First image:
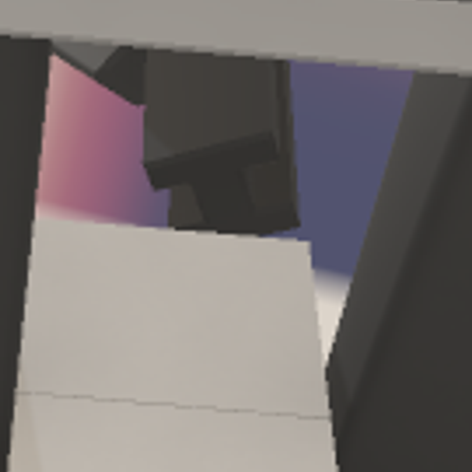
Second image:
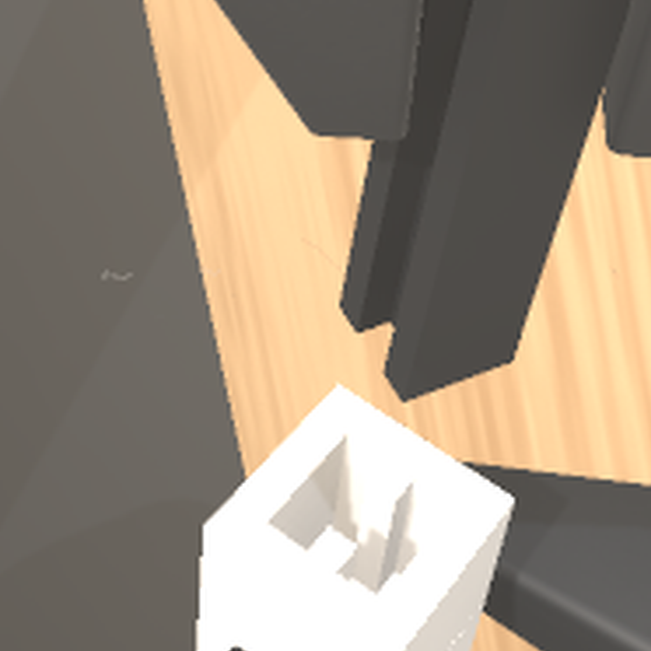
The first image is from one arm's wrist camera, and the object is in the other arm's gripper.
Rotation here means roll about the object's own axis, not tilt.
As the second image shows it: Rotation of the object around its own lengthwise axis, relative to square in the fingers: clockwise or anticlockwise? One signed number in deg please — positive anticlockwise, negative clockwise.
31
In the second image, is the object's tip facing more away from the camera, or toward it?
away
